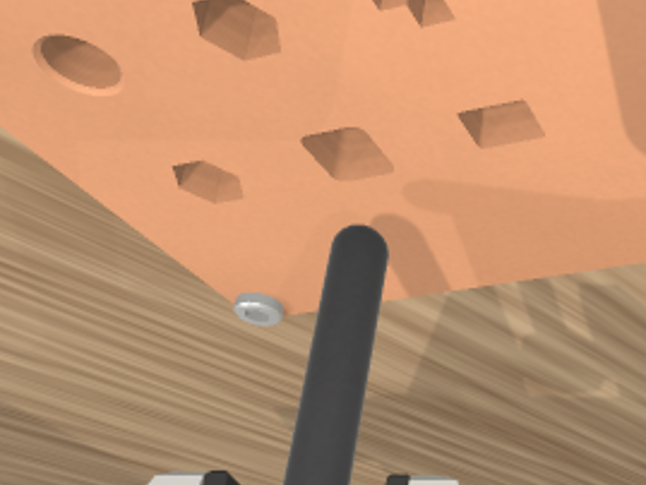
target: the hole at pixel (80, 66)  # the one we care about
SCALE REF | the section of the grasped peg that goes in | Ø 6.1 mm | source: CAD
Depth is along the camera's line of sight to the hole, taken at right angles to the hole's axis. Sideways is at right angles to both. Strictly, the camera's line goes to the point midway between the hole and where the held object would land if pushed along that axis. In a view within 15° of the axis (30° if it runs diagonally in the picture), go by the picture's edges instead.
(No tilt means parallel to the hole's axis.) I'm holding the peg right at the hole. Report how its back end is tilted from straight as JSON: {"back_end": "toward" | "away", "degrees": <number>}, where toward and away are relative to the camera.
{"back_end": "toward", "degrees": 2}
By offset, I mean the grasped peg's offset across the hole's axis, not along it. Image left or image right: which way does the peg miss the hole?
Image right
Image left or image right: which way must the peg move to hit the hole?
Image left
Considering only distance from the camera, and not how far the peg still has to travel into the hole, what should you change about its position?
Move it closer to the camera
